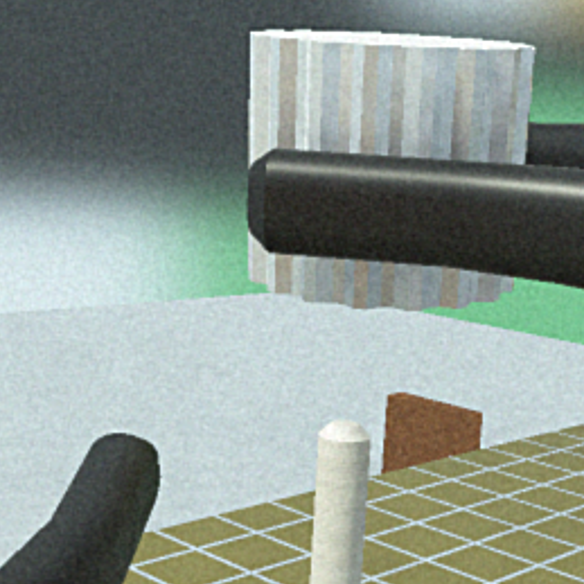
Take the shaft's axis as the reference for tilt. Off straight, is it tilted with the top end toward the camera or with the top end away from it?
Top toward

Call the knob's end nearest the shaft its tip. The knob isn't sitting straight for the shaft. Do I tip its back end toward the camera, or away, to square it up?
Away

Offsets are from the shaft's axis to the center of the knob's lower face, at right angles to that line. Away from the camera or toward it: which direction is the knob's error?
Away from the camera.

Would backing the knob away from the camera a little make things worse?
Yes

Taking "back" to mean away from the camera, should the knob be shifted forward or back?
forward

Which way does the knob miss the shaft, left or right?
right

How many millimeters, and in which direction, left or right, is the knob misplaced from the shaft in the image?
2.6 mm, right

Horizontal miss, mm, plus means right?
2.6 mm
